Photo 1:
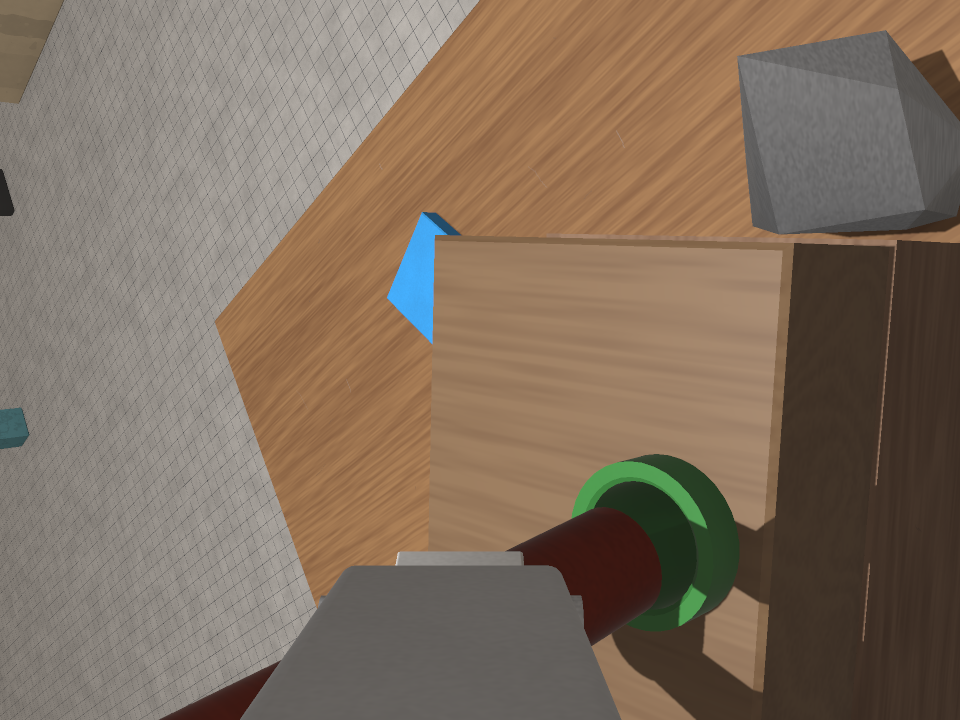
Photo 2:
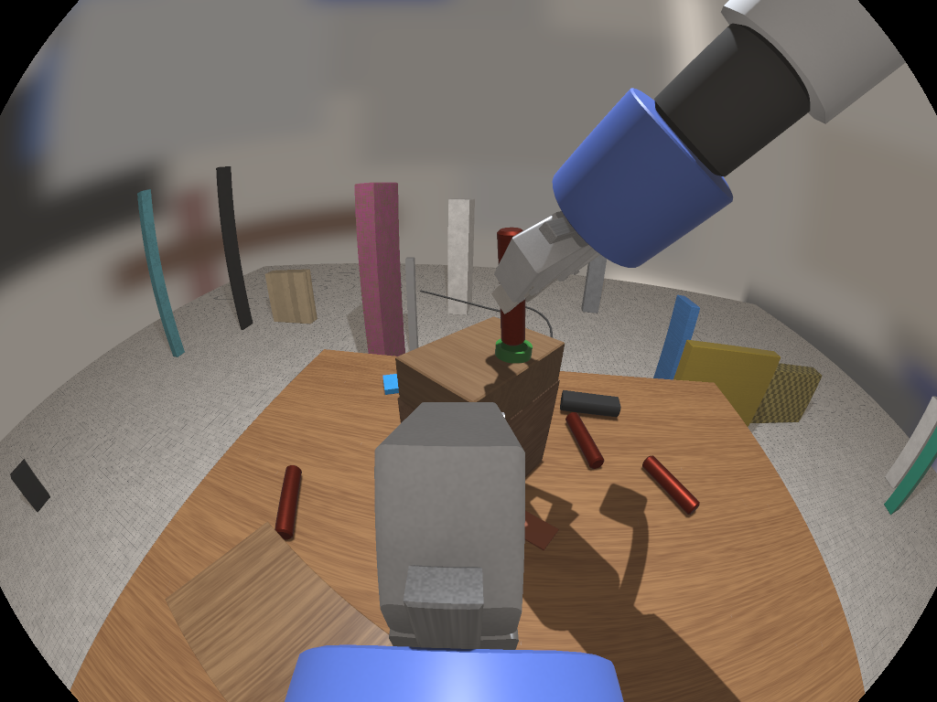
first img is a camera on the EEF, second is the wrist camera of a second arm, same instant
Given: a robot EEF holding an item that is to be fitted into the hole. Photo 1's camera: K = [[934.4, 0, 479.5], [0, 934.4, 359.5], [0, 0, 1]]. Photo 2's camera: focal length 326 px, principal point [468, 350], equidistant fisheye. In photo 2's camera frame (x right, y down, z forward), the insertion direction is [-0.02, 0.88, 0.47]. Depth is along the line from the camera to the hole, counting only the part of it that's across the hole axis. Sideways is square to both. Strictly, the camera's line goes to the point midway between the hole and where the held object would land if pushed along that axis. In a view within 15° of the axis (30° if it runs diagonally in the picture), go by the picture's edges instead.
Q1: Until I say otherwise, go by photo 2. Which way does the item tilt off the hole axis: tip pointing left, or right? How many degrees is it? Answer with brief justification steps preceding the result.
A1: Tip at [513, 341]
50 mm back along its center line: [512, 280]
If it were straight, that would be at [518, 278]
The difference has a component of 6.1 px left
At about 1.41 px/mm, that's 6.1 / 1.41 = 4.3 mm
Its back end leans asin(4.3 / 50) = 5° that way, so its tip points right
=> Right, 5 degrees

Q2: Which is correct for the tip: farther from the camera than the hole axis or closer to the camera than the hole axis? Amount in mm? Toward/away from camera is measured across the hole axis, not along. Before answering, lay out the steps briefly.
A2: Photo 2: tip at [513, 341], hole at [514, 344]
Photo 1: tip at [622, 557], hole at [637, 546]
Let g be the gap along the axis, d the offset away from photo 2's camera, and s the offset to the right in photo 2
s ≈ -1.1 mm
In photo 2 it looks 3.0 mm out along the axis: 0.89 g + 0.45 d = 3.0
In photo 1 it looks 0.8 mm across the axis (down is positive): -1.0 d - 0.06 s = 0.8
Solving: g = 3.7 mm, d = -0.7 mm
=> Closer, 0.7 mm

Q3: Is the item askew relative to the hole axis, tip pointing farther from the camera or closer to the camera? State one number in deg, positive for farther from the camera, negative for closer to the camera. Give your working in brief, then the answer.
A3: If it were straight, the item would be seen about 64° from end-on
It's seen about 59° from end-on
Its back end leans 64 - 59 = 5° closer to the camera, so its tip points farther from the camera
=> 5
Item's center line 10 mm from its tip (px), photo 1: [584, 578]
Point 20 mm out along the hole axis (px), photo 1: [562, 573]
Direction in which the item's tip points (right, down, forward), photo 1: [0.71, -0.20, 0.68]
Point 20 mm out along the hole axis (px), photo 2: [516, 321]
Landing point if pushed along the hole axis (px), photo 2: [512, 345]
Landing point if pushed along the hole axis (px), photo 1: [634, 552]
